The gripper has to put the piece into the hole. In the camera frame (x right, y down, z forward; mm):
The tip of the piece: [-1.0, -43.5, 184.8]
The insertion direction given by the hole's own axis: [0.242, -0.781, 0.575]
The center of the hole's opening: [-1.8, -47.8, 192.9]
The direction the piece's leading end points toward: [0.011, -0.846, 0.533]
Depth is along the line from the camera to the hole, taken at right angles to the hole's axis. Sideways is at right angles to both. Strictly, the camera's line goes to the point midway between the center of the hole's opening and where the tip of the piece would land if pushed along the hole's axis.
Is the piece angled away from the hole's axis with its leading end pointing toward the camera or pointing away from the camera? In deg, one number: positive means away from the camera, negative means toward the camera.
0
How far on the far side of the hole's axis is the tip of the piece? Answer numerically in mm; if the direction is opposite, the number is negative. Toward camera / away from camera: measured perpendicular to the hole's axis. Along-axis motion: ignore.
-4.6
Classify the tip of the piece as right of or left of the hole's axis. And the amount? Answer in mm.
Right, 1.6 mm
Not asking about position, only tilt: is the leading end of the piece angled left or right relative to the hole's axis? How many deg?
Left, 14°
